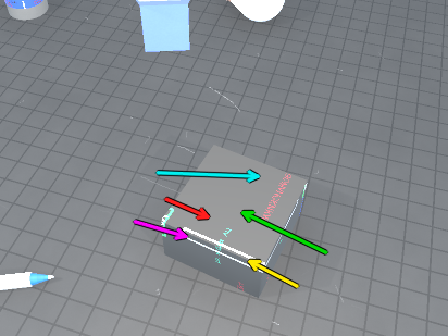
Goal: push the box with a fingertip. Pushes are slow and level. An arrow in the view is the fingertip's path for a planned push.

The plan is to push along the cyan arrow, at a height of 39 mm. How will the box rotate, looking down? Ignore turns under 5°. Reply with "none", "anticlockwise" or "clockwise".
clockwise
